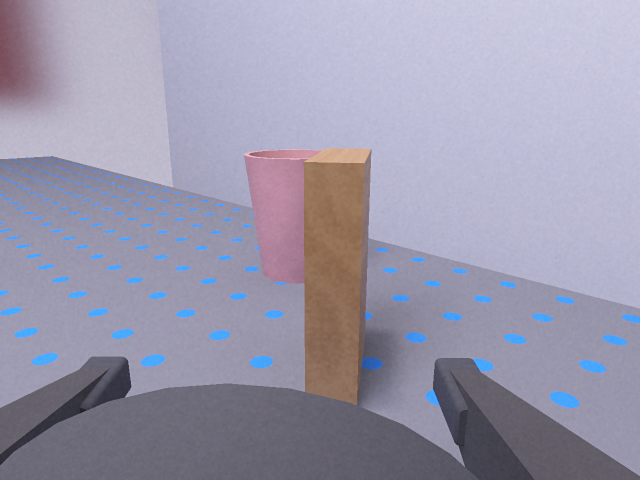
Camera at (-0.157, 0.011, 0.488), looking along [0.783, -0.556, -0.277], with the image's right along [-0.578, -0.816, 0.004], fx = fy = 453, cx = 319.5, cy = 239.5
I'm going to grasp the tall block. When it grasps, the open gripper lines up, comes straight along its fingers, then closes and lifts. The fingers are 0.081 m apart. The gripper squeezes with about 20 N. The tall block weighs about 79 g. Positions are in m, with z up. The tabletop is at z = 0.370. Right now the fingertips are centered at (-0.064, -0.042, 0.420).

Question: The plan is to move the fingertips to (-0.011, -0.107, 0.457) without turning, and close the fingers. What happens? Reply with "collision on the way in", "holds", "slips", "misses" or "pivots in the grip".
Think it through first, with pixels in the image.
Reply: Open fingertips: (252, 187) and (446, 187)
Their height above the table: 0.087 m
Way in: clear.
The fingers overlap it by 0.029 m from their tips.
Width at the pads: 0.023 m
Once gripped, the pads press on it head-on.
Weight: about 79 g
Center of mass: (340, 268)
The pads can hold that.
Answer: holds

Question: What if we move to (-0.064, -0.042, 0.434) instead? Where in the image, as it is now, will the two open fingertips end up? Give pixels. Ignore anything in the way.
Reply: (124, 325) and (437, 326)

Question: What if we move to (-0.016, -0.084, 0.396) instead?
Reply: (214, 339) and (408, 340)

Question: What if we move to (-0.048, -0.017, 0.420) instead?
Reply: (17, 375) and (323, 376)

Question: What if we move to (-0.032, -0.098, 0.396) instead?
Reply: (262, 344) and (461, 345)
